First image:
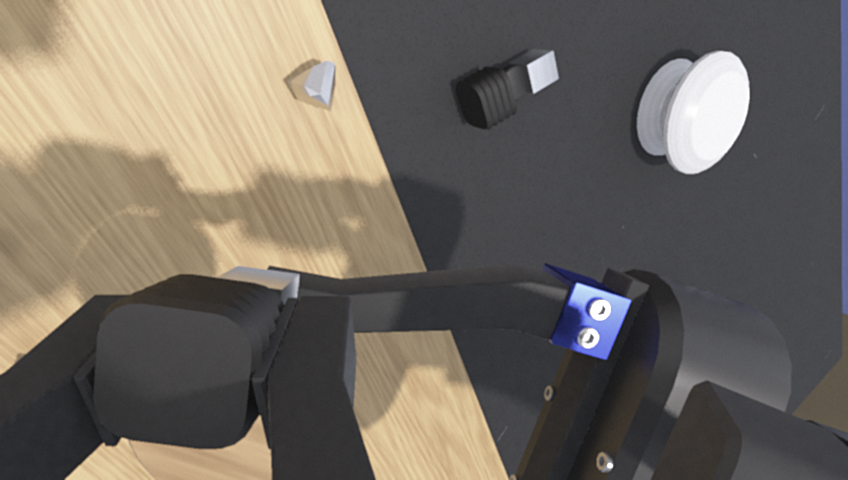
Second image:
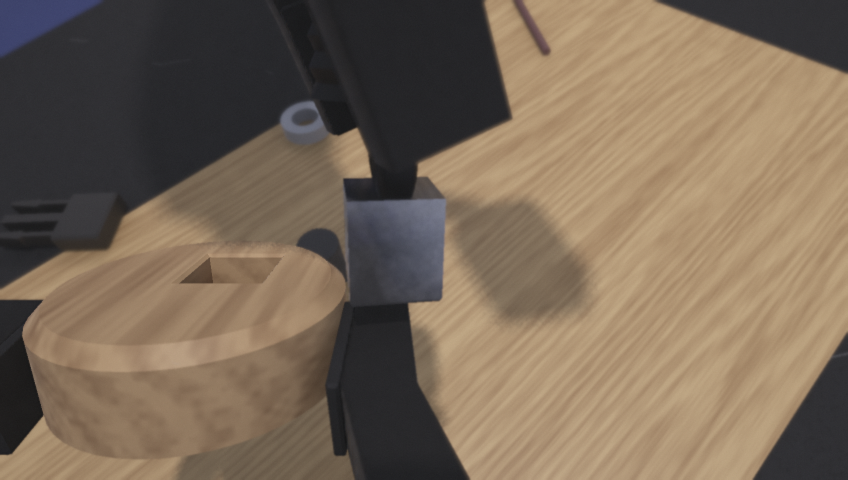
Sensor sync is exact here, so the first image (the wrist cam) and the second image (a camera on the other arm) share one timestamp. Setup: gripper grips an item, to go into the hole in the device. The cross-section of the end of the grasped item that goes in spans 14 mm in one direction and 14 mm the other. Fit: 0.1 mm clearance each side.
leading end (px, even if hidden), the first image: [266, 298]
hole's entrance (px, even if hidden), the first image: [194, 397]
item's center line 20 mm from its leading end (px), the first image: [237, 323]
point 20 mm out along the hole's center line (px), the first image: [147, 440]
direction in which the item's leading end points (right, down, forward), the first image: [-0.01, -0.14, 0.99]
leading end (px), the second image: [391, 285]
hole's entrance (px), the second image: [232, 267]
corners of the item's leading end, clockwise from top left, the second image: [348, 271], [423, 267], [439, 301], [352, 306]
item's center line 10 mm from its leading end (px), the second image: [391, 227]
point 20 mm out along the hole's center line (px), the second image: [219, 157]
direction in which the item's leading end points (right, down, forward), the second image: [-0.02, 0.94, 0.35]
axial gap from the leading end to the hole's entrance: 0.6 mm
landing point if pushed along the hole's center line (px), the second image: [391, 288]
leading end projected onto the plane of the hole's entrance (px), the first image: [267, 298]

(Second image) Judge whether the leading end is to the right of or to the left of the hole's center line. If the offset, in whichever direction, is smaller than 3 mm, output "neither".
right

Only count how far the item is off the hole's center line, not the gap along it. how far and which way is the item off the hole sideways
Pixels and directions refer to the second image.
26.3 mm right

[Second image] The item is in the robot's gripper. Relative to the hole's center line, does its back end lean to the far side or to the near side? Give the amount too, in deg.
2.5 degrees to the near side

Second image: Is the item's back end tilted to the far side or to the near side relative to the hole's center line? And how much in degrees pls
2.5 degrees to the near side

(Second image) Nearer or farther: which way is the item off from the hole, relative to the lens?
Nearer

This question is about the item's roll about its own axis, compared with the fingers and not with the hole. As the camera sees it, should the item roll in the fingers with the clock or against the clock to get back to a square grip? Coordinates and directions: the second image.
against the clock

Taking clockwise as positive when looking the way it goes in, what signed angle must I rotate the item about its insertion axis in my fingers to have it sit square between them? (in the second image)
-8.3°

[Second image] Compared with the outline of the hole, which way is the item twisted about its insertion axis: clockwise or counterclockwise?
It's twisted counterclockwise.
